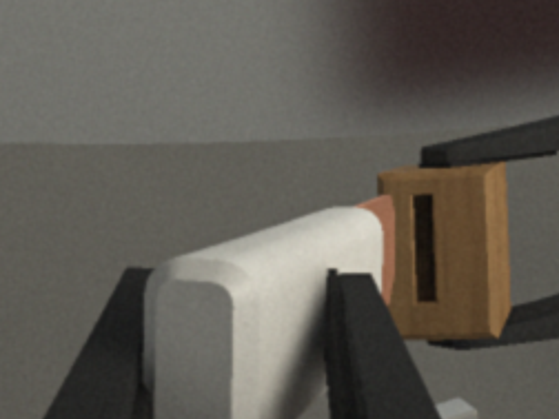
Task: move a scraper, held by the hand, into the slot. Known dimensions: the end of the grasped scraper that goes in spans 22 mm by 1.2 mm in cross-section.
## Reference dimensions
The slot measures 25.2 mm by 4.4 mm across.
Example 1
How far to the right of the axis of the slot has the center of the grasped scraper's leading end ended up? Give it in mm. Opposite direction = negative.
-2.2
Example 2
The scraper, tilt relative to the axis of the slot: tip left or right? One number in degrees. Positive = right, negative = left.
-1
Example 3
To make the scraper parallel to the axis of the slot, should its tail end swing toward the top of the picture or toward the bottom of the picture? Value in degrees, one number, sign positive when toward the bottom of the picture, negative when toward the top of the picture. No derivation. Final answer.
1
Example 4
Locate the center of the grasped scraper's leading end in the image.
x=393, y=244
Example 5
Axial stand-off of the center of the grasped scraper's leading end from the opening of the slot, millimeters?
Hard to tell from nearly end-on: roughly 10 to 36 mm. A side view would help.
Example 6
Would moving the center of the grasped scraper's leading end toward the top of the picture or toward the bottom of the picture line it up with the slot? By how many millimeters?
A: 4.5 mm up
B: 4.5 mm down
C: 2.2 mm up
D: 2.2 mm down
B
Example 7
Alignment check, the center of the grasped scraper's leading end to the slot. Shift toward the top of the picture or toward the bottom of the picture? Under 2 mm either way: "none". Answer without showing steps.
down
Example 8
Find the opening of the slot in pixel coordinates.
x=423, y=249
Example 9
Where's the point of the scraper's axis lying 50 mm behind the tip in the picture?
x=343, y=278
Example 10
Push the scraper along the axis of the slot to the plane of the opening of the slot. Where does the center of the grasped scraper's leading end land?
x=414, y=230
